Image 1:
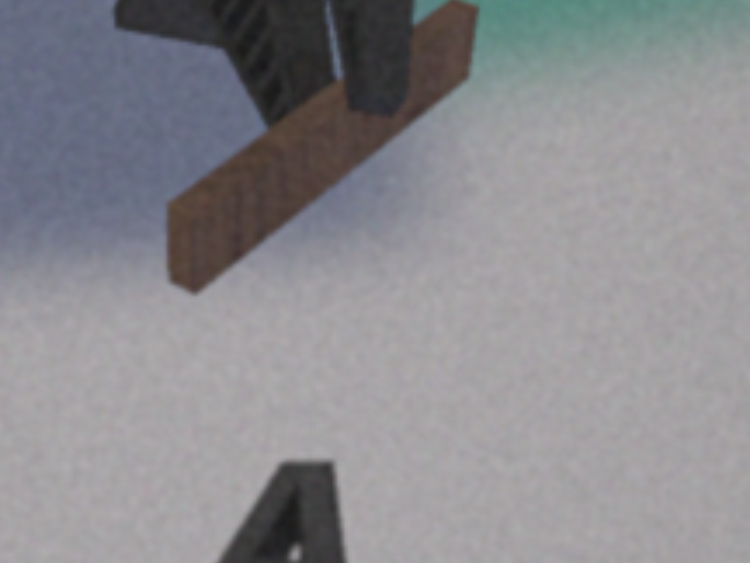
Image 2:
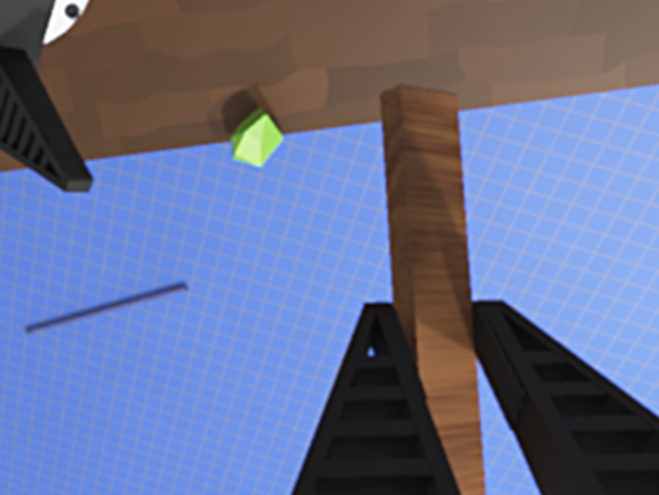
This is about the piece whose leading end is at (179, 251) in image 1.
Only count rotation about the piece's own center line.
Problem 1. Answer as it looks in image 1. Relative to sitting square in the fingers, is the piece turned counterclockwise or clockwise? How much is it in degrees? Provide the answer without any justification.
29 degrees counterclockwise
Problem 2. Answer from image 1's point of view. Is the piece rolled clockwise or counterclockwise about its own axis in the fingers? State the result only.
counterclockwise
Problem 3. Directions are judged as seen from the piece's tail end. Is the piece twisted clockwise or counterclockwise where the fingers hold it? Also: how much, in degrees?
29 degrees clockwise
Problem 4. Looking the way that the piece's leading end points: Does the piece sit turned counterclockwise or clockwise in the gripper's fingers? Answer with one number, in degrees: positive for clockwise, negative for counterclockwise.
29
